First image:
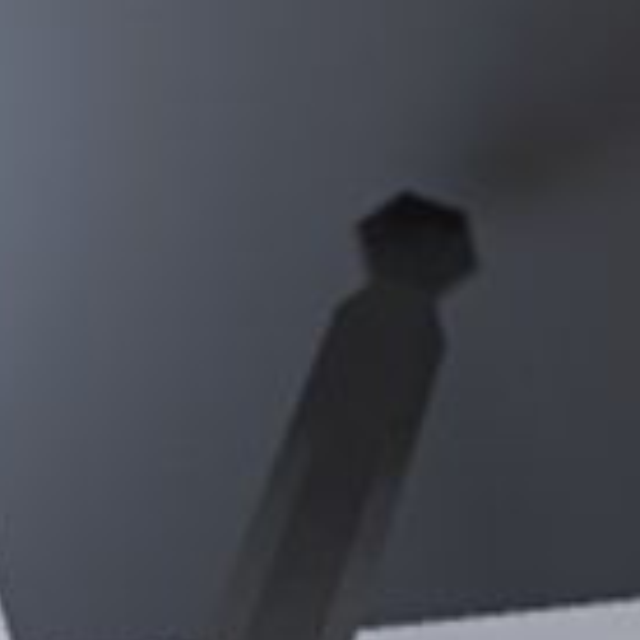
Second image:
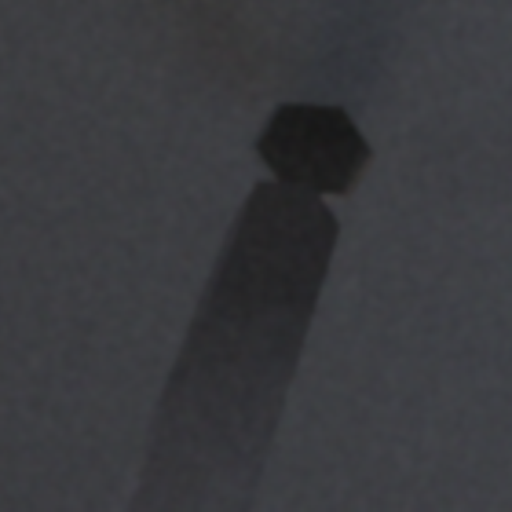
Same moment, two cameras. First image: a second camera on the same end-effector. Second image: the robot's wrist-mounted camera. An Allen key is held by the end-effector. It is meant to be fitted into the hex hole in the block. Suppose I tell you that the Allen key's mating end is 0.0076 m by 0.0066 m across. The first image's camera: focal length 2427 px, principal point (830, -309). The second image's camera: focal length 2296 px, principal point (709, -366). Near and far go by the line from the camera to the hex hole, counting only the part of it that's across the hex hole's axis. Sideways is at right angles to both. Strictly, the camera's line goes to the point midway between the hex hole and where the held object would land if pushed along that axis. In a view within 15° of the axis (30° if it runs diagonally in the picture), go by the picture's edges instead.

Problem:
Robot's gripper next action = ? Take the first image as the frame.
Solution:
It's lined up and straight, so slide it straight in.
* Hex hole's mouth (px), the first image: (417, 249)
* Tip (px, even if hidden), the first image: (392, 322)
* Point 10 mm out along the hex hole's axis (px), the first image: (387, 332)
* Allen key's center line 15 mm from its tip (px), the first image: (342, 465)
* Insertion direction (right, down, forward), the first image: [0.03, -0.32, 0.95]
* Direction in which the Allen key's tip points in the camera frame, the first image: [0.03, -0.32, 0.95]
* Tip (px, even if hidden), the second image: (287, 220)
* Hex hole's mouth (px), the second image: (312, 153)
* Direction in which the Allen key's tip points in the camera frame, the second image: [0.03, -0.32, 0.95]
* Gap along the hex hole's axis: 8.9 mm
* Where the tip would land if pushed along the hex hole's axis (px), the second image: (312, 152)
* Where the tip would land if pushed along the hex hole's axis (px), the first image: (418, 249)
